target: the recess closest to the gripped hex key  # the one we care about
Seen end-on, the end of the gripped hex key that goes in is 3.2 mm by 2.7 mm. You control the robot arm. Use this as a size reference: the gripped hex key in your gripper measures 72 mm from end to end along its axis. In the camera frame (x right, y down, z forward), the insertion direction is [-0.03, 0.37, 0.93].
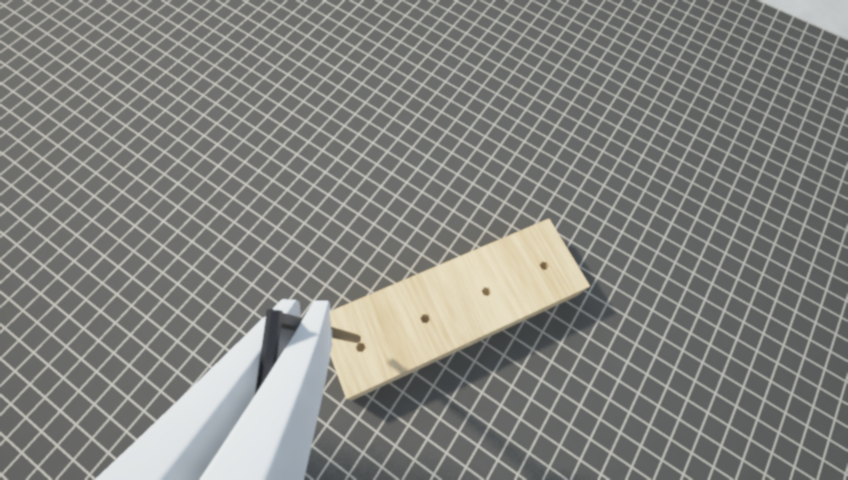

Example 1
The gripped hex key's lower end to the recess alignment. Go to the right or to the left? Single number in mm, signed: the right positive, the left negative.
0.1
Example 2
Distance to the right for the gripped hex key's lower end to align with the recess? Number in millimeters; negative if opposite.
0.1
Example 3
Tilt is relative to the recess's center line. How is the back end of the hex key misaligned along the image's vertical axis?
Tilted down
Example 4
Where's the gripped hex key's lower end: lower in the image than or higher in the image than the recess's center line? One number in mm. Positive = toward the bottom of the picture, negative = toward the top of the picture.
-1.2
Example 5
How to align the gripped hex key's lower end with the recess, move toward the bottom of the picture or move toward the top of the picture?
Down
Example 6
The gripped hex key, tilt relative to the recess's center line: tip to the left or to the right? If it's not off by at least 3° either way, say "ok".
Right
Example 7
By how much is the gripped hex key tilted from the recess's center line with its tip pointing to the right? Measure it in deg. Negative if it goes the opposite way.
7
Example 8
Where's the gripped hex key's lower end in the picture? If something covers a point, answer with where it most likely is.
(357, 338)
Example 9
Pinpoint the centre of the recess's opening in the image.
(360, 347)
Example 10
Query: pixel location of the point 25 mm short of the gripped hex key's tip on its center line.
(337, 333)
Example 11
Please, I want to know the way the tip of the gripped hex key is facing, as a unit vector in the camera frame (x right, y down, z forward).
[0.09, 0.27, 0.96]
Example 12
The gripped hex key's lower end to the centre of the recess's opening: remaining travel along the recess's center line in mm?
Can't tell exactly when looking along the axis: about 7 to 26 mm. A look from the side would help.
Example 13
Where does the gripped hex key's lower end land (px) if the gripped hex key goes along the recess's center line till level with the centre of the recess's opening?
(360, 344)
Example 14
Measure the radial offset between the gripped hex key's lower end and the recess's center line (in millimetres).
1.2
